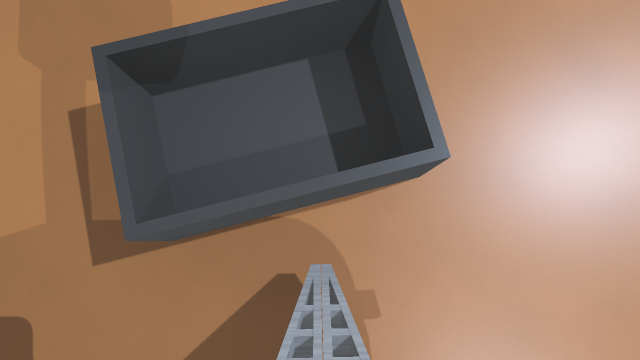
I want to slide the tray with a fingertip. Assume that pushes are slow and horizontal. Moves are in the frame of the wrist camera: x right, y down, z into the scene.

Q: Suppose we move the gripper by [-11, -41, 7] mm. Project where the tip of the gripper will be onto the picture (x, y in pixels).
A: [290, 165]

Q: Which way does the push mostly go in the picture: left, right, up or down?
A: up

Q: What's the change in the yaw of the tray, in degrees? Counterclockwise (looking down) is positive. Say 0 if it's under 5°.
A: 0
